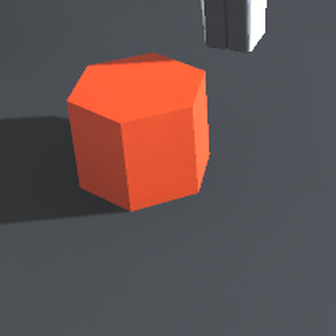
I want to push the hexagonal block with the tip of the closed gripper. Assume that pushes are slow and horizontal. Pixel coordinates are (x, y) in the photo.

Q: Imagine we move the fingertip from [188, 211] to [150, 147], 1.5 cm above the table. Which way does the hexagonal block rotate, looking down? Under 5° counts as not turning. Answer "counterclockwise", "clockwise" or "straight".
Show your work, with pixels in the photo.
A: In the photo, it goes mostly up.
The center of mass is at [142, 129]. Projected to the push's height, it's at [143, 133].
The push's line passes through the center of mass.
Pushing up, through the center of mass, slides it with almost no turn.
Answer: straight
